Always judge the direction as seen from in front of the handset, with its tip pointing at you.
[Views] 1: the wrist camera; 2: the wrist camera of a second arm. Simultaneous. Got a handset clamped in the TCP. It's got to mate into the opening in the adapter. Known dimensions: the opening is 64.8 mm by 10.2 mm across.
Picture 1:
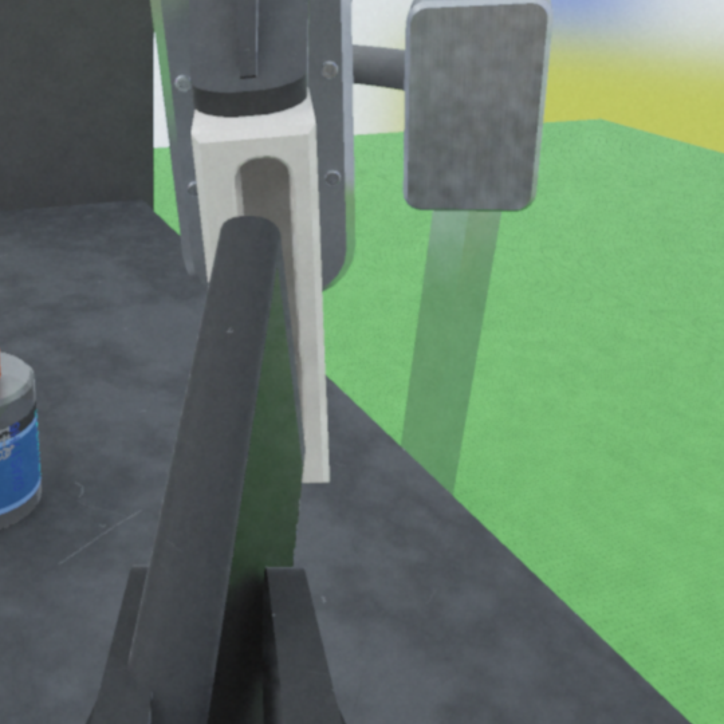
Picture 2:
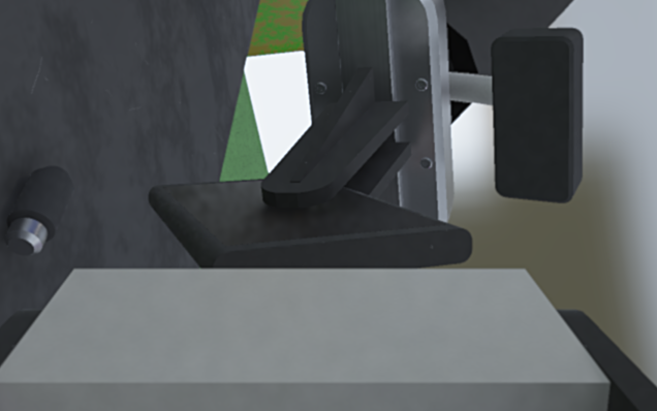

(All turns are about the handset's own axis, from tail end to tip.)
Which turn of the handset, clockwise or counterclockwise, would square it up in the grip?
counterclockwise
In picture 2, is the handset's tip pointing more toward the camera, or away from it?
toward
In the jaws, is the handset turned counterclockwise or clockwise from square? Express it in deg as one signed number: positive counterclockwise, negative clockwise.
-8
